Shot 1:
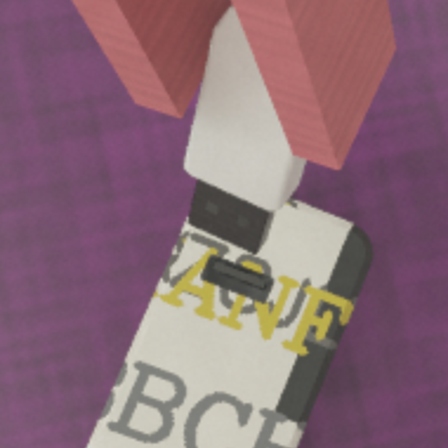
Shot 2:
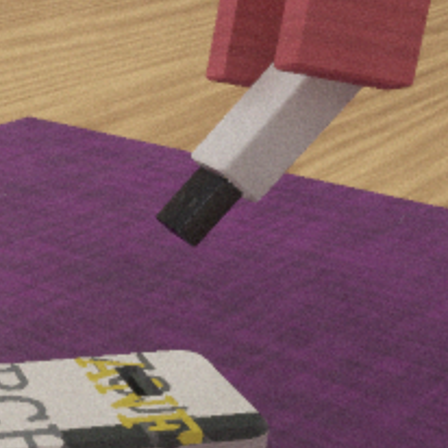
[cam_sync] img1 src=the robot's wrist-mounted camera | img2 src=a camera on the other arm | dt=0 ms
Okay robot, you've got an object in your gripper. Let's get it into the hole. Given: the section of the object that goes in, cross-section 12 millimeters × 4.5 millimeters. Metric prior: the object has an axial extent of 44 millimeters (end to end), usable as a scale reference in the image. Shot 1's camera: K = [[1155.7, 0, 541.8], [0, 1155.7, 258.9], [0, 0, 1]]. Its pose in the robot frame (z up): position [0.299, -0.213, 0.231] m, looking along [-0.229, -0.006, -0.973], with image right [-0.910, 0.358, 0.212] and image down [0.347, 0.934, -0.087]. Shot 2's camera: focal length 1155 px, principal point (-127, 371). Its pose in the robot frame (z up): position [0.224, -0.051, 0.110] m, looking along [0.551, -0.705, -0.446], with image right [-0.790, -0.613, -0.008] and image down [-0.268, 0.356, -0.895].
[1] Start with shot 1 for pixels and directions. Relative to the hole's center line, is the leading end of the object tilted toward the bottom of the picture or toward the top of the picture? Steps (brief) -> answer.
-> Leading end at (227, 232)
20 mm back along its center line: (252, 138)
If it were straight, that would be at (219, 217)
The difference has a component of 85.5 px toward the top of the picture
At about 6.79 px/mm, that's 85.5 / 6.79 = 12.6 mm
Its back end leans asin(12.6 / 20) = 39° that way, so its leading end points toward the bottom of the picture
So: Down
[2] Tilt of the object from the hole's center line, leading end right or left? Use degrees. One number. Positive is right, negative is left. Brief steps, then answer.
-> Leading end at (227, 232)
20 mm back along its center line: (252, 138)
If it were straight, that would be at (219, 217)
The difference has a component of 29.0 px right
At about 7.09 px/mm, that's 29.0 / 7.09 = 4.1 mm
Its back end leans asin(4.1 / 20) = 12° that way, so its leading end points left
So: -12
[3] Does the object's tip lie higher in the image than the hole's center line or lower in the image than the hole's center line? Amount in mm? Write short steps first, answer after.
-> Leading end at (227, 232), hole at (237, 278)
Gap along the axis ≈ 27.6 mm
Pushed straight in, it lands at (235, 249)
Its miss has a component of 29.8 px toward the top of the picture
Scale that way ≈ 5.45 px/mm
Offset = 29.8 / 5.45 = 5.5 mm
So: Higher, 5.5 mm
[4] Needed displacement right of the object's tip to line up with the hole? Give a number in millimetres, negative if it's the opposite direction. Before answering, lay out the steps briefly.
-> Leading end at (227, 232), hole at (237, 278)
Gap along the axis ≈ 27.6 mm
Pushed straight in, it lands at (235, 249)
Its miss has a component of 3.2 px left
Scale that way ≈ 5.66 px/mm
Offset = 3.2 / 5.66 = 0.6 mm
So: 0.6
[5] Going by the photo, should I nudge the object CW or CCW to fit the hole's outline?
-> Nudge it 6° CCW.
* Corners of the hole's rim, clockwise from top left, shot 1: (210, 252), (276, 278), (265, 305), (198, 279)
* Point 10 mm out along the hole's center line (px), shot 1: (235, 274)
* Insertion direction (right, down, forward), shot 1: [-0.21, 0.09, 0.97]
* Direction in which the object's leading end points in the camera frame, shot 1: [-0.36, 0.69, 0.63]
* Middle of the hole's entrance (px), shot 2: (138, 380)
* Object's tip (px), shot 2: (173, 232)
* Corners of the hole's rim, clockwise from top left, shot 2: (112, 366), (138, 364), (164, 395), (137, 397)
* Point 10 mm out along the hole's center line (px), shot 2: (143, 331)
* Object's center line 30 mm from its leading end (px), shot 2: (295, 98)
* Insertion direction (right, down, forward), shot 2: [0.01, 0.90, 0.45]
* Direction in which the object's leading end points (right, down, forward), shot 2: [-0.64, 0.74, 0.21]
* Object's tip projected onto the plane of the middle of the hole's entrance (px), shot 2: (157, 372)
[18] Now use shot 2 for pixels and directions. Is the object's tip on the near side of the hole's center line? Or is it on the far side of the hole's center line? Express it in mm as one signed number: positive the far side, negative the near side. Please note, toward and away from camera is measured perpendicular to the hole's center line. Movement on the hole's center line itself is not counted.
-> 4.3
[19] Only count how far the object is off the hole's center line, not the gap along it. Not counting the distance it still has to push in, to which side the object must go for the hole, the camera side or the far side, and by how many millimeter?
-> To the camera side, 4.3 mm.
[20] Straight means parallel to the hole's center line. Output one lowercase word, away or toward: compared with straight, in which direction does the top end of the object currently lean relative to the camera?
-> away
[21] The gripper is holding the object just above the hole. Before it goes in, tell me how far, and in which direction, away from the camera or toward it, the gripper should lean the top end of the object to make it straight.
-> 22 degrees, toward the camera
